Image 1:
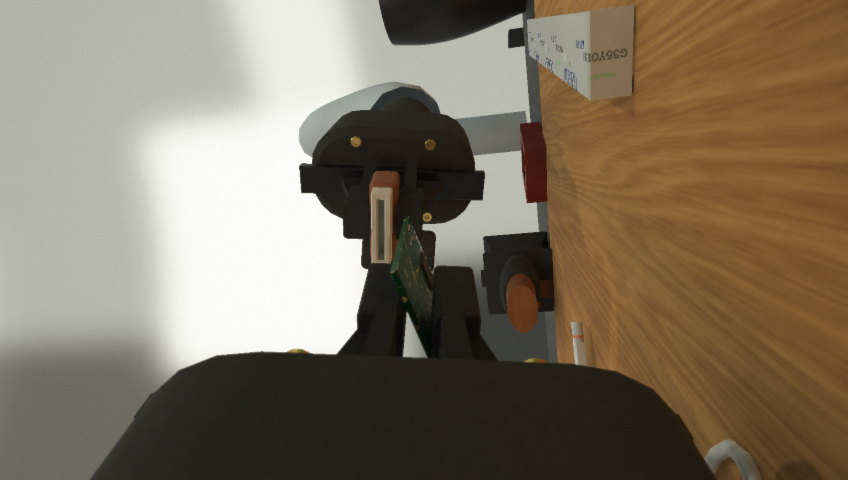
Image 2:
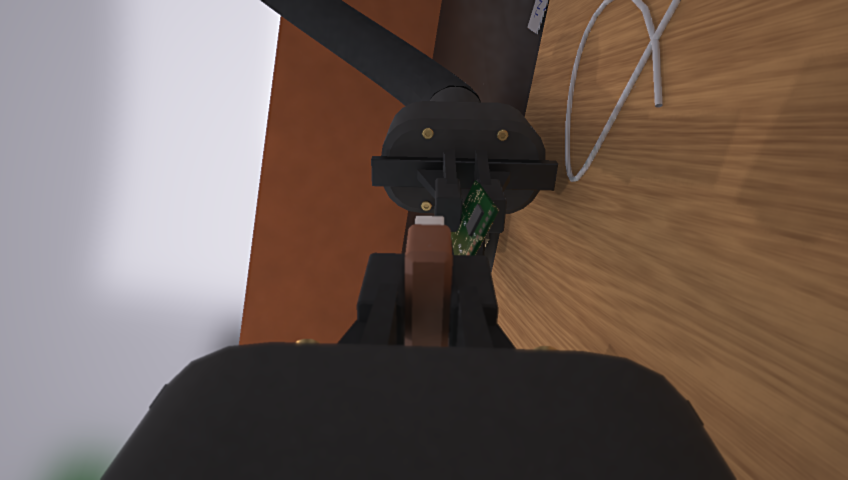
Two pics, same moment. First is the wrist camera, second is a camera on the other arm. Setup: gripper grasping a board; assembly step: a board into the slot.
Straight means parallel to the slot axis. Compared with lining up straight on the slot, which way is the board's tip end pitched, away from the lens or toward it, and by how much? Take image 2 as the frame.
Toward the lens, 12°

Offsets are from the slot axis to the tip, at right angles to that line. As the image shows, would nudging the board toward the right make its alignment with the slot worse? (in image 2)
Yes

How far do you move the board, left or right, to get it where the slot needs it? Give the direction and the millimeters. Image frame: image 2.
14.2 mm left

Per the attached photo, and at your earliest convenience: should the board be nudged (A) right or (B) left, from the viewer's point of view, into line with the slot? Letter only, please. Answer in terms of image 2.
B

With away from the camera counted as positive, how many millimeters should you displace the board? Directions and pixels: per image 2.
-1.4 mm

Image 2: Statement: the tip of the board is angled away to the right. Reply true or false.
true

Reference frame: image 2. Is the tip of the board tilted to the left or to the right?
The tip is tilted to the right.
